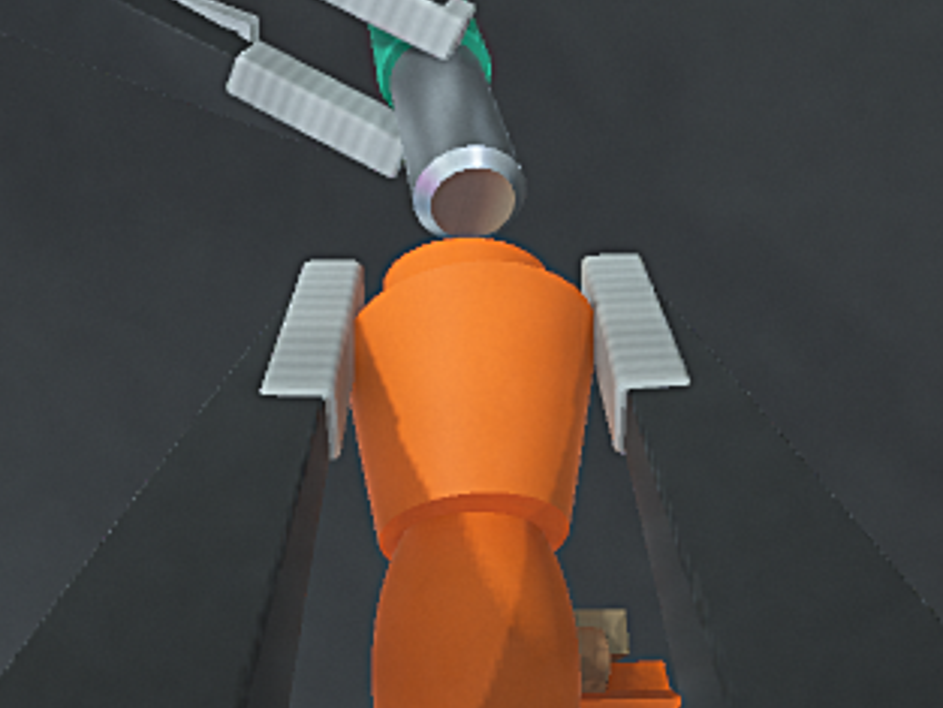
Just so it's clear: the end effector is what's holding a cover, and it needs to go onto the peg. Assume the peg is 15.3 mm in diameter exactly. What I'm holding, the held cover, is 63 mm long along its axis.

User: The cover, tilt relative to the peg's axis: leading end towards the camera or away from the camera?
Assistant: towards

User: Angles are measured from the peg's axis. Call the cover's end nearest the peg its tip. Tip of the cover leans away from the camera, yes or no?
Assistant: No

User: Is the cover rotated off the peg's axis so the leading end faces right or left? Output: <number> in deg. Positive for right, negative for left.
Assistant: 10.9

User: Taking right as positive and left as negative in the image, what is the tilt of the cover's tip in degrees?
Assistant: 10.9°

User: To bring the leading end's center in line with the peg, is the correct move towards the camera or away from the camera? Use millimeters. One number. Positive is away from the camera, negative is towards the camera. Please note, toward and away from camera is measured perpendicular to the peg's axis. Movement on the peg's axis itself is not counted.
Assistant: -5.0

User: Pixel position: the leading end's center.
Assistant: [467, 288]

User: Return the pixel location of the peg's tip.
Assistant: [472, 203]

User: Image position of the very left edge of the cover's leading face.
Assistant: [385, 297]

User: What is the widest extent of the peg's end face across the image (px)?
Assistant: 85 px

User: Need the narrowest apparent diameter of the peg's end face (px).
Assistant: 69 px

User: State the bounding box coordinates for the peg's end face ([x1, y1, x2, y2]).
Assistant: [430, 167, 514, 238]

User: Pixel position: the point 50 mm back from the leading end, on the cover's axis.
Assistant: [476, 683]

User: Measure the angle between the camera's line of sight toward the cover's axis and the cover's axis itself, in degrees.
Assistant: 53.6 deg

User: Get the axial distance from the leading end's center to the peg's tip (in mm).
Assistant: 10.5 mm

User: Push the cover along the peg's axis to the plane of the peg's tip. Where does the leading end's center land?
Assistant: [454, 240]

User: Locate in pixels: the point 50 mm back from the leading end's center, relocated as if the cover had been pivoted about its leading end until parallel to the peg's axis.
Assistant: [557, 628]
